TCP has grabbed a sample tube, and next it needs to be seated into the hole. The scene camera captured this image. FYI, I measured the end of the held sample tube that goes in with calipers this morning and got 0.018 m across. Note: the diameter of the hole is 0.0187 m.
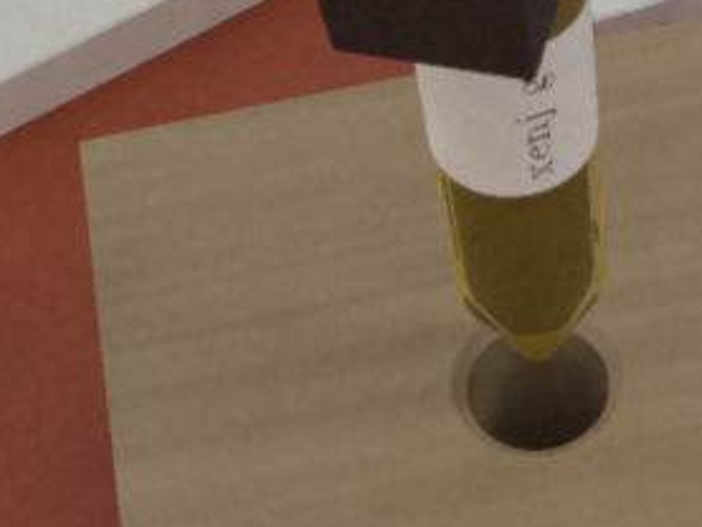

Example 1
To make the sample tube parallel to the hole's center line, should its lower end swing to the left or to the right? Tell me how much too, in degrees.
1° right

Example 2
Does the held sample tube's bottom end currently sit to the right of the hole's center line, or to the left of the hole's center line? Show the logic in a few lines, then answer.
Lower end at (539, 346), hole at (536, 380)
Gap along the axis ≈ 5.1 mm
Pushed straight in, it lands at (542, 366)
Its miss has a component of 7.1 px to the right
Scale that way ≈ 7.77 px/mm
Offset = 7.1 / 7.77 = 0.9 mm
=> right

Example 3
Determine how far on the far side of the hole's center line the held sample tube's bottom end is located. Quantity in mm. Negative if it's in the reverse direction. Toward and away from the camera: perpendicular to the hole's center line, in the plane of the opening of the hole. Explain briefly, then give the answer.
Lower end at (539, 346), hole at (536, 380)
Gap along the axis ≈ 5.1 mm
Pushed straight in, it lands at (542, 366)
Its miss has a component of 12.2 px further from the camera
Scale that way ≈ 6.69 px/mm
Offset = 12.2 / 6.69 = 1.8 mm
=> +1.8

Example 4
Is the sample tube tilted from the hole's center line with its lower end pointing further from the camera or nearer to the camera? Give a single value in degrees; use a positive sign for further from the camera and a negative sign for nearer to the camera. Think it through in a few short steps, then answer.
Lower end at (539, 346)
50 mm back along its center line: (507, 81)
If it were straight, that would be at (502, 95)
The difference has a component of 13.0 px further from the camera
At about 7.66 px/mm, that's 13.0 / 7.66 = 1.7 mm
Its top leans asin(1.7 / 50) = 2° that way, so its lower end points nearer to the camera
=> -2

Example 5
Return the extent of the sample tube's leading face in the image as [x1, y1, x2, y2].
[521, 331, 556, 361]

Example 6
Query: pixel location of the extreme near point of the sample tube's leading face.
(541, 361)

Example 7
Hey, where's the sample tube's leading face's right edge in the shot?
(556, 344)

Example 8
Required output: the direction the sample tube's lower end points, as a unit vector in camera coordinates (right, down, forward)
[0.02, 0.51, 0.86]

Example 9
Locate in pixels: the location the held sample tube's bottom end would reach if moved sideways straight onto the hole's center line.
(533, 359)

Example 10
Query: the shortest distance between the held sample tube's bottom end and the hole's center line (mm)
2.0
